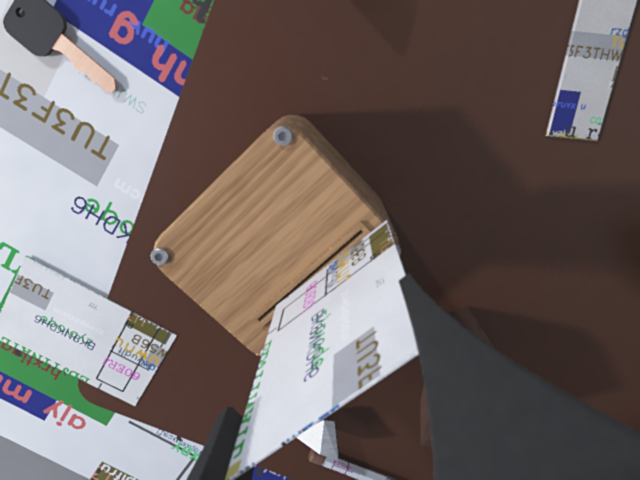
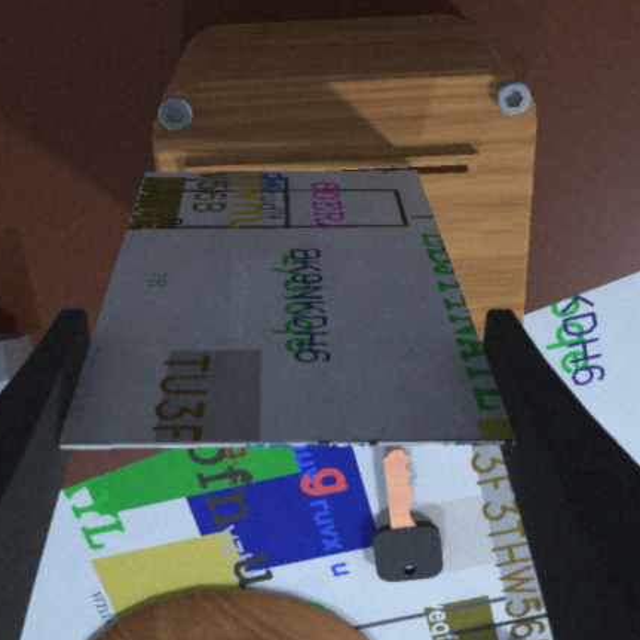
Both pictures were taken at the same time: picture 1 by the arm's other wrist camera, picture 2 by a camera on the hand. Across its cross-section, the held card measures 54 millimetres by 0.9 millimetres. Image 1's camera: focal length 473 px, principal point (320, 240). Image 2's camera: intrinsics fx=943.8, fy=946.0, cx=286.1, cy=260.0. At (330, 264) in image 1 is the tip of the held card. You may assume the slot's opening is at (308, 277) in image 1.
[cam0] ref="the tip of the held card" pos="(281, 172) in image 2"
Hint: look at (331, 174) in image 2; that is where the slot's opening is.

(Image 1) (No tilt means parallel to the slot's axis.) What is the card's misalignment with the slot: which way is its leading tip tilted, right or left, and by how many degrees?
Right, 2 degrees
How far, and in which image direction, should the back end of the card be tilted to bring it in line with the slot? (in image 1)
2° to the right
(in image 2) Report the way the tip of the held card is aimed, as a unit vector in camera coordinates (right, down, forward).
[-0.01, -0.45, 0.89]
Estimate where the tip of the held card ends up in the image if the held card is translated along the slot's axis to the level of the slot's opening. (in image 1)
(330, 263)
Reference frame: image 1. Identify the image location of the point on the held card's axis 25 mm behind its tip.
(328, 292)
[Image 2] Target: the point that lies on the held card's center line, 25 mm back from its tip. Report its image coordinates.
(282, 226)
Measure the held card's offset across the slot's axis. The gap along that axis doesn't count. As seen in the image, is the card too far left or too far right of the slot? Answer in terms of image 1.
Too far right
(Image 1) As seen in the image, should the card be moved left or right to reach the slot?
Left
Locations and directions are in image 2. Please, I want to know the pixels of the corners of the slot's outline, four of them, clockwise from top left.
(199, 176), (463, 164), (463, 172), (200, 183)
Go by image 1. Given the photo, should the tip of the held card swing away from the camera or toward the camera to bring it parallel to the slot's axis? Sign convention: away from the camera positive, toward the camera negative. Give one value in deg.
-1
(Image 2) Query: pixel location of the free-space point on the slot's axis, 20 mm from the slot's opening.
(335, 212)
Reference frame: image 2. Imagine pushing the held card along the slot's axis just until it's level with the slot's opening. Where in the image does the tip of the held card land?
(281, 170)
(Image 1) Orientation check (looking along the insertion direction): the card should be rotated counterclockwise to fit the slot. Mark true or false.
True
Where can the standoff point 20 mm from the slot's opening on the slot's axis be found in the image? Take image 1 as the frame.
(306, 300)
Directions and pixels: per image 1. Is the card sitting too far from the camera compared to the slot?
No
